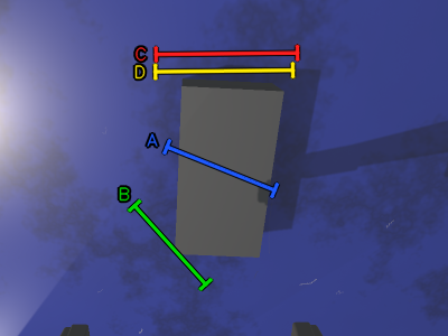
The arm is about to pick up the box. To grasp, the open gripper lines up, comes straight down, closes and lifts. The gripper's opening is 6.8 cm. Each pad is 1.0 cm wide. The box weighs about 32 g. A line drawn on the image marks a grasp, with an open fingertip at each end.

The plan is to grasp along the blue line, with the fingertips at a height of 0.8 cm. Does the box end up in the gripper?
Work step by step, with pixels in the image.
Open fingertips: [167, 146] and [274, 190]
Way in: clear.
The fingers overlap it by 2.0 cm from their tips.
Width at the pads: 5.5 cm
Once gripped, the pads press on it about 20° from head-on.
Weight: about 32 g
Center of mass: [222, 171], 0.1 cm horizontally from the middle of where it's gripped
The pads can hold that.
Answer: Yes
